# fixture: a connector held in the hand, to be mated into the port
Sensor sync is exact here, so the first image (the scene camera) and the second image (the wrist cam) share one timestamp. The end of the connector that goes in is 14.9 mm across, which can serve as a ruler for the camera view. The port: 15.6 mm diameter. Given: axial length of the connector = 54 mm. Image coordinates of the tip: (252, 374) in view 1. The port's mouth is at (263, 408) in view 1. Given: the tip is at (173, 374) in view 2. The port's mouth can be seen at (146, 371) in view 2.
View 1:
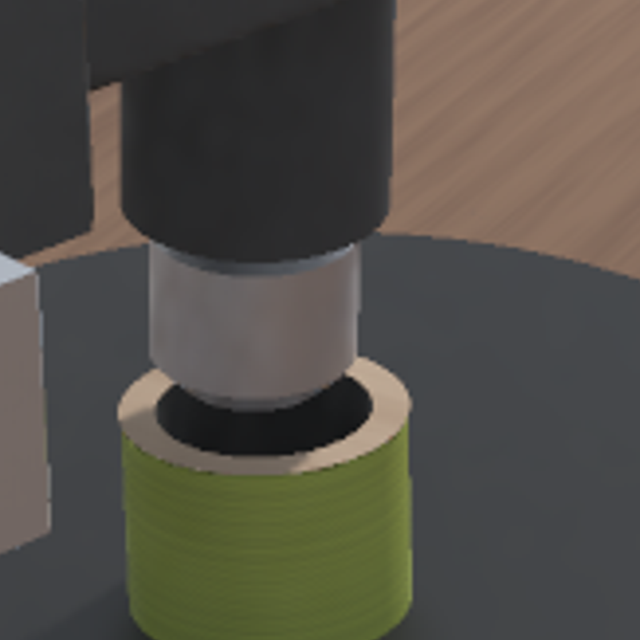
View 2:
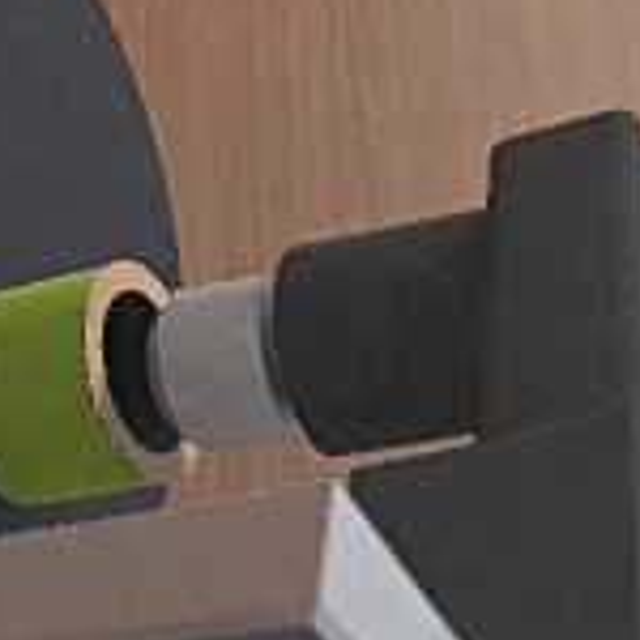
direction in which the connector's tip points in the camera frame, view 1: [-0.02, 0.93, 0.37]

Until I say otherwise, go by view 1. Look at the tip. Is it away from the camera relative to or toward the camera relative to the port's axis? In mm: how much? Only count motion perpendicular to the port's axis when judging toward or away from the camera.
0.7 mm toward

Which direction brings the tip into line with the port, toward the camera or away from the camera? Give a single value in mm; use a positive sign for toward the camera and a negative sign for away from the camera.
-0.7
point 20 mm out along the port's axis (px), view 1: (254, 151)
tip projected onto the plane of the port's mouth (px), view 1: (253, 412)

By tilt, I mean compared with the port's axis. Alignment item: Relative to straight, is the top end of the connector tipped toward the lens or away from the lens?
The top end is tipped 3° toward the lens.

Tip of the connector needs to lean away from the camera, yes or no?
No
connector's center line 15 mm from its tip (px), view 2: (326, 349)
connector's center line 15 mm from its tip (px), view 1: (255, 186)
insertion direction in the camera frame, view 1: [0.03, 0.95, 0.32]
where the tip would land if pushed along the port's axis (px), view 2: (144, 380)
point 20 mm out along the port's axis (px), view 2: (343, 327)

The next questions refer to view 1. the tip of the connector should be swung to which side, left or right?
right

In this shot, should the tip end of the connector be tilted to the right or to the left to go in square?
It should be tilted to the right.
